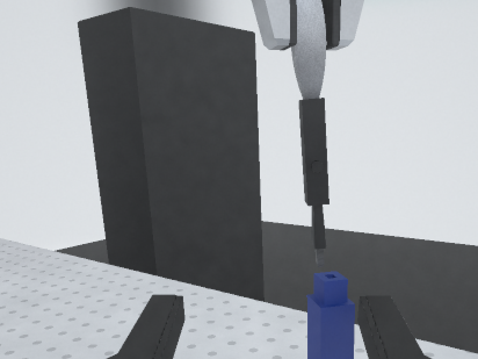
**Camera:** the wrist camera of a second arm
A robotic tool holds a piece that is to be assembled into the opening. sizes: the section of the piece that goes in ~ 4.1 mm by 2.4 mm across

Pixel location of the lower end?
[320, 266]
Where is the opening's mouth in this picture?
[330, 276]
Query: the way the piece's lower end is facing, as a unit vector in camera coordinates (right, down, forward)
[0.09, 0.94, 0.32]
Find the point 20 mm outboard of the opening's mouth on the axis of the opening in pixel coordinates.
[331, 219]
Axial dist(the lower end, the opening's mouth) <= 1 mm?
No
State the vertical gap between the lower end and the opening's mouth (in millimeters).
3.2
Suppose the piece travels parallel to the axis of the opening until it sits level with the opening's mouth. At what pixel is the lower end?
[320, 274]
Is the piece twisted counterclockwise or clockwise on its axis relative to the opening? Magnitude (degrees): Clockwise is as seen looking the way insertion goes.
Unclear from this view: probably between 29° clockwise and 17° counterclockwise. I'd look again from closer, or from another side.
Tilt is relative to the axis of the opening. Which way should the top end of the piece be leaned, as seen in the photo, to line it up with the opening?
Right
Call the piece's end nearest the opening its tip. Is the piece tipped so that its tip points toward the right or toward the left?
Its tip points toward the right.
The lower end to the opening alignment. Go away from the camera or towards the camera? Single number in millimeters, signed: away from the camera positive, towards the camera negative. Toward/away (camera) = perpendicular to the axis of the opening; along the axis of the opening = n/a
-1.6
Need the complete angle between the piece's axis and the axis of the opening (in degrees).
4
